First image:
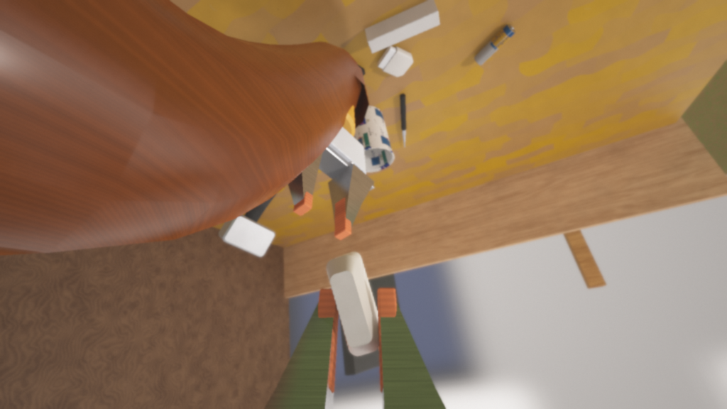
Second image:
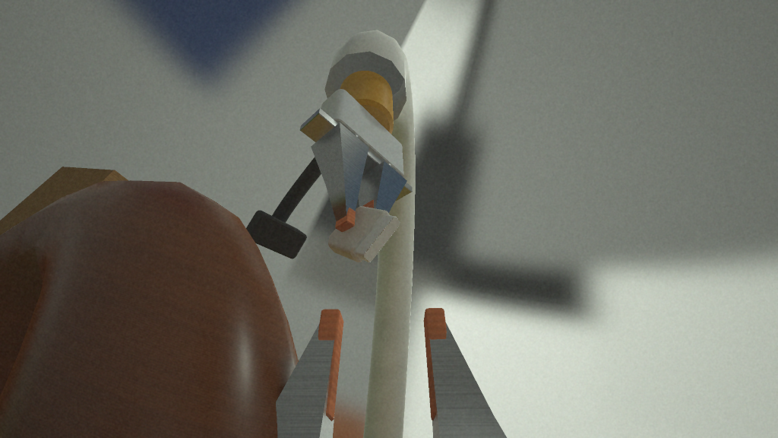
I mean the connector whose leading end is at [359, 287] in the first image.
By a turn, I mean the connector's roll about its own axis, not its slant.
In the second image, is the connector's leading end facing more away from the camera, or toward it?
Toward
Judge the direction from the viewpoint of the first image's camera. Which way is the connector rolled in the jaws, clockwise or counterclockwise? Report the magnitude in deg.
Counterclockwise, 16°
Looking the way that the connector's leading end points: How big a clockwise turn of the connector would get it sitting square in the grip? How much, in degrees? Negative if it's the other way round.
16
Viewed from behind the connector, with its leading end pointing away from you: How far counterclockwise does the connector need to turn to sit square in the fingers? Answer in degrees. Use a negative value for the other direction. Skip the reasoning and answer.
-16
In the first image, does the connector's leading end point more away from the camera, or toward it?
Away
